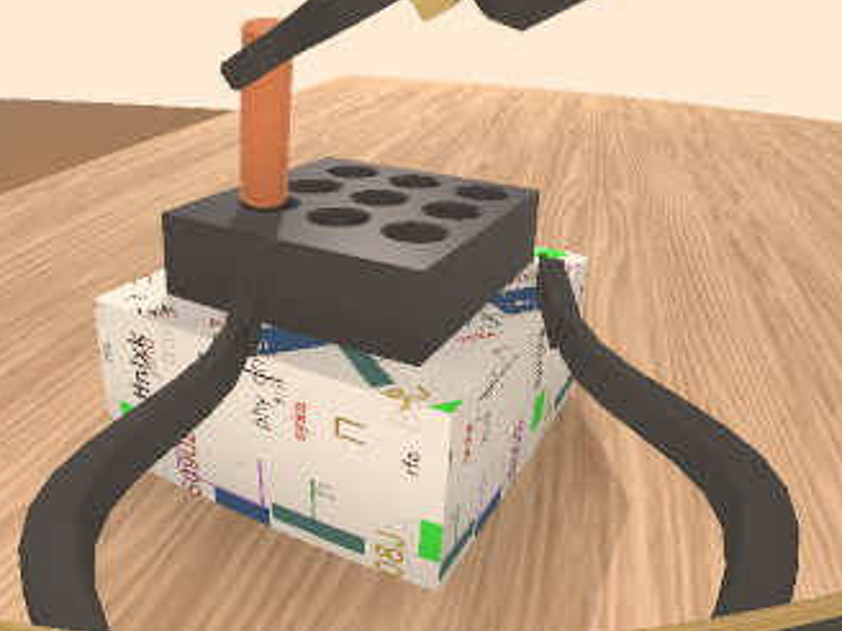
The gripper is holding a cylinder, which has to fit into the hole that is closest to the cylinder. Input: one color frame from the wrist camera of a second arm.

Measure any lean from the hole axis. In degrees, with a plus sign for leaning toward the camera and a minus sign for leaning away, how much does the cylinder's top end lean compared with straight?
+16.1°

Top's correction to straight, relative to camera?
16.1° away from the camera.

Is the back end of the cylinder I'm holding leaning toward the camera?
Yes.

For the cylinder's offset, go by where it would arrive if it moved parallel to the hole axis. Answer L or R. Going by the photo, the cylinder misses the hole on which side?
L

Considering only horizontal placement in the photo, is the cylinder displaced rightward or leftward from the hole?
It's displaced leftward.
